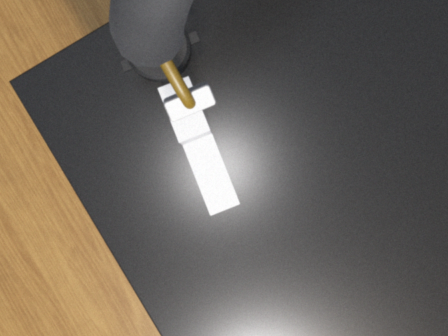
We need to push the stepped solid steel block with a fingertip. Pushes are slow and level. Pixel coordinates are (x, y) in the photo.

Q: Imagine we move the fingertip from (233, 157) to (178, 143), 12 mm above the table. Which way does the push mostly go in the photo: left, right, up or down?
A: left

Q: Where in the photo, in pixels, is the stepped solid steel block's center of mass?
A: (191, 126)

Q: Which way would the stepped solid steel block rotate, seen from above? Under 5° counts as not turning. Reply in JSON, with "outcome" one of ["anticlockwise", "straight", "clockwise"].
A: {"outcome": "clockwise"}
